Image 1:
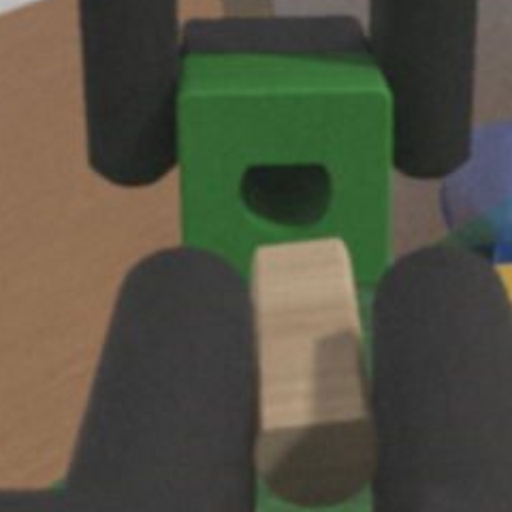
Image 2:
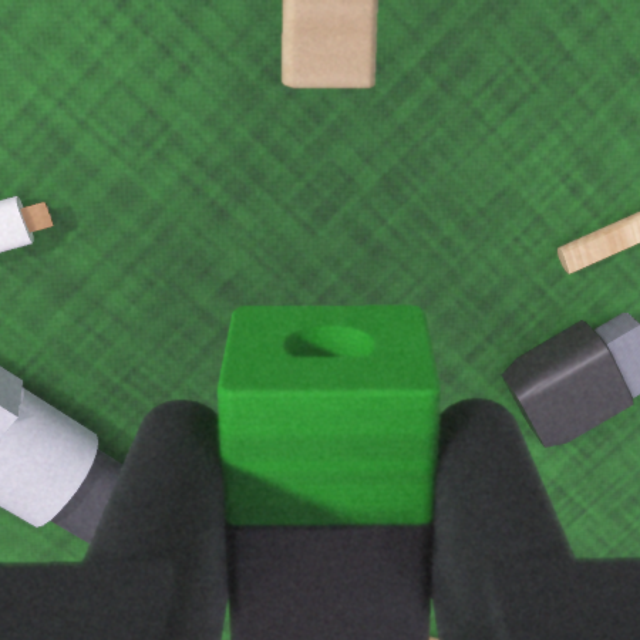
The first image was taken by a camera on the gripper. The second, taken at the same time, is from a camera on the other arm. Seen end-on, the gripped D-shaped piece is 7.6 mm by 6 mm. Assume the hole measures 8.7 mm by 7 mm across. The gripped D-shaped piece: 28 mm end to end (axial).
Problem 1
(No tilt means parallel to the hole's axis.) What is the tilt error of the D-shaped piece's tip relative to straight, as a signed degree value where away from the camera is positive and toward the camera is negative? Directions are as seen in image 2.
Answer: -2°

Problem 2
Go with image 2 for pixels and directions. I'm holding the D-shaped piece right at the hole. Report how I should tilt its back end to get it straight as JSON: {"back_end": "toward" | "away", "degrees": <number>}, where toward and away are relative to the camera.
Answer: {"back_end": "toward", "degrees": 2}

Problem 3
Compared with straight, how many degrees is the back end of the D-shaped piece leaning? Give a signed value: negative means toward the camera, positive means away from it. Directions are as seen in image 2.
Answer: +2°

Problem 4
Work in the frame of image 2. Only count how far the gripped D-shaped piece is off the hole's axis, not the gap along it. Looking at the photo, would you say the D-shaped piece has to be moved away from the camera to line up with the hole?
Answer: Yes

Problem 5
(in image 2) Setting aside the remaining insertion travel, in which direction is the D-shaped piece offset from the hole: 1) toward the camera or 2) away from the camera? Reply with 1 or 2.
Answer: 1
